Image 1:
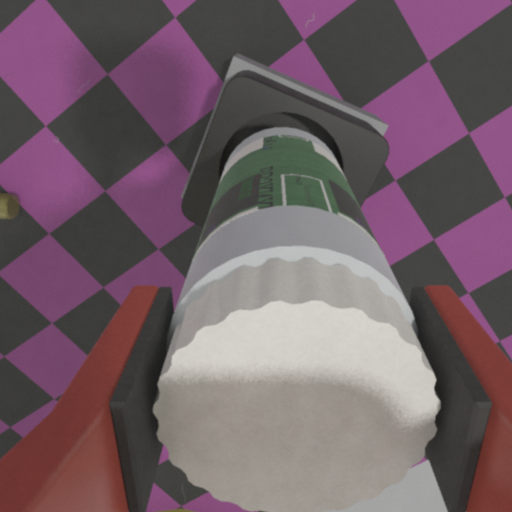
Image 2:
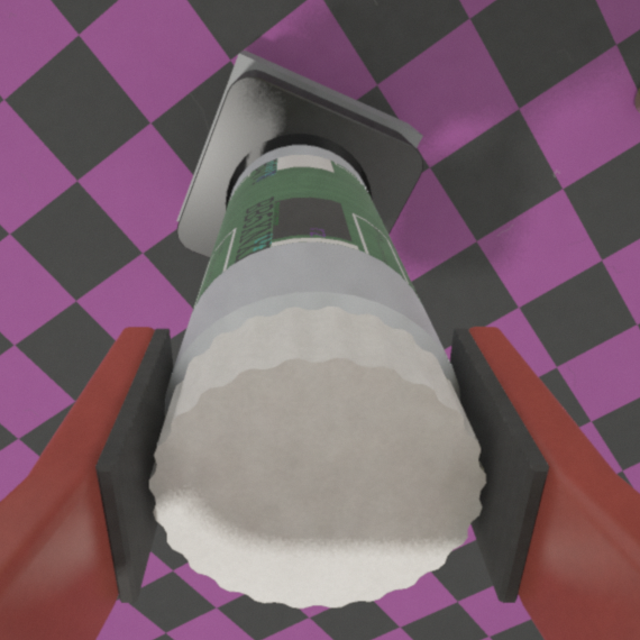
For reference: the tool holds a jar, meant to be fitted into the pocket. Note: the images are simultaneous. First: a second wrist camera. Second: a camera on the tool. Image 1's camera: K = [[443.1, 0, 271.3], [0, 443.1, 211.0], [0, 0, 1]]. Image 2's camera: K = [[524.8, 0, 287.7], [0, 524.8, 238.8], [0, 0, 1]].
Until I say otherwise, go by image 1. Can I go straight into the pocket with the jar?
Yes. It's lined up and straight, so slide it straight in.
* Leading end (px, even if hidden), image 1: (281, 185)
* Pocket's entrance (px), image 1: (281, 175)
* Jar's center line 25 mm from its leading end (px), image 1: (283, 208)
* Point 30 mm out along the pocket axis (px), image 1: (283, 201)
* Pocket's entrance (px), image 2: (298, 207)
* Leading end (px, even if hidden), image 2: (299, 213)
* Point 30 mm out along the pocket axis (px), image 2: (300, 239)
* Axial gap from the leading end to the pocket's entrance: 9.5 mm
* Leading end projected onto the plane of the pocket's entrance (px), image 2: (298, 204)
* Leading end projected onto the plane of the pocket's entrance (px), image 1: (281, 177)
